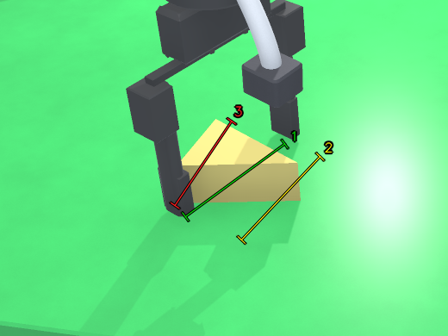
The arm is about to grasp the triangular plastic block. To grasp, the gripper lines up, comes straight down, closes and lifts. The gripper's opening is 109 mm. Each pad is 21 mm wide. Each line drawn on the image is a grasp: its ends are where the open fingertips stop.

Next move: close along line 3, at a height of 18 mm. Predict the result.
It's held firmly, and lifts cleanly.
